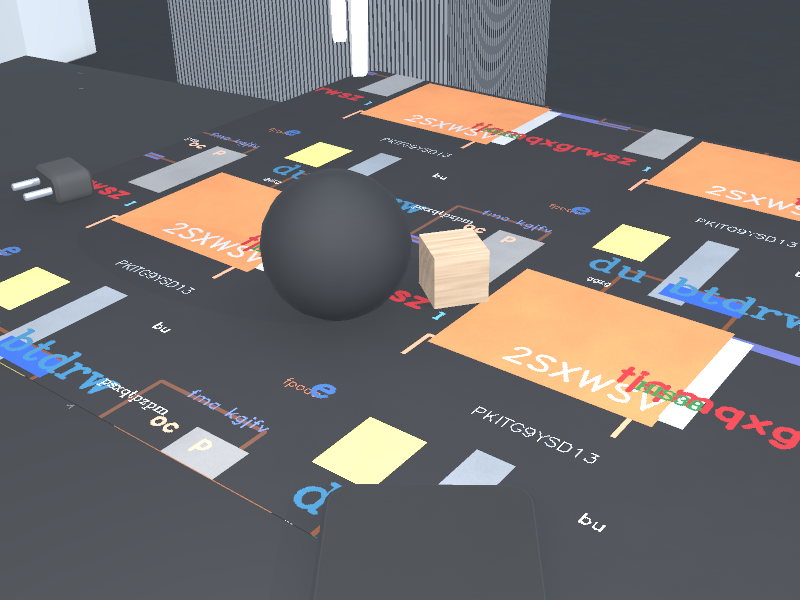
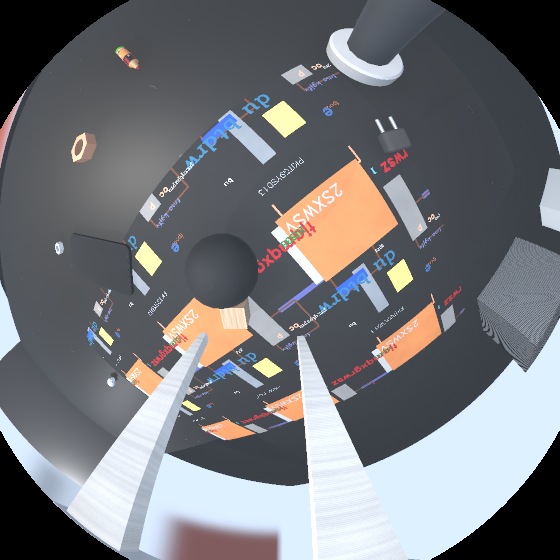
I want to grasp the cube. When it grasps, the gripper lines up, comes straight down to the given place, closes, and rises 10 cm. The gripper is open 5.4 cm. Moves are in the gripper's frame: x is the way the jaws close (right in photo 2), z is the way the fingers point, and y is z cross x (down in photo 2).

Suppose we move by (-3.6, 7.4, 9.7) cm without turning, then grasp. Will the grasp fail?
Yes

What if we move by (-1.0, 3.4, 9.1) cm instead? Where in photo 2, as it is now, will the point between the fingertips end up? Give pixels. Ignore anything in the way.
(255, 308)

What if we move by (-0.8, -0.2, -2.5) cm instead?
(227, 366)
